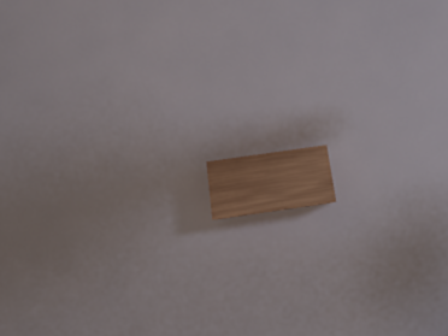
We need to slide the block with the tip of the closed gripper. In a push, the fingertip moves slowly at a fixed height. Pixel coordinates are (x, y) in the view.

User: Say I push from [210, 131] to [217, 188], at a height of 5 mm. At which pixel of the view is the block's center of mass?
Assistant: [271, 182]

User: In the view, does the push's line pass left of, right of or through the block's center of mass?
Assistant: Left of it

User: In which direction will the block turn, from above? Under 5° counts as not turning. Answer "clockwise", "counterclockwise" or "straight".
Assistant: counterclockwise
